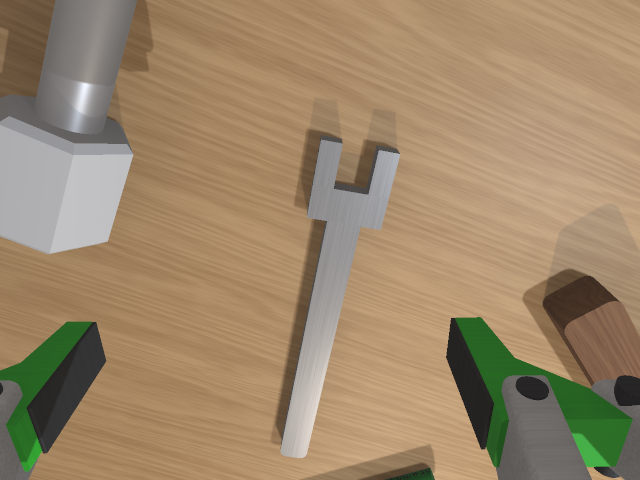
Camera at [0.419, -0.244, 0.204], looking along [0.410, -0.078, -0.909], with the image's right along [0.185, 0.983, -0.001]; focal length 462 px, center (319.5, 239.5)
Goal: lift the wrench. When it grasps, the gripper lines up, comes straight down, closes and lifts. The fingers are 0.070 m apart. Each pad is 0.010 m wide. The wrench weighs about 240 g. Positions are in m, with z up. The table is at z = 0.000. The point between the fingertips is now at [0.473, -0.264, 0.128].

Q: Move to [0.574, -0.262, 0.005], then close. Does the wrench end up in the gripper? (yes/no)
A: yes
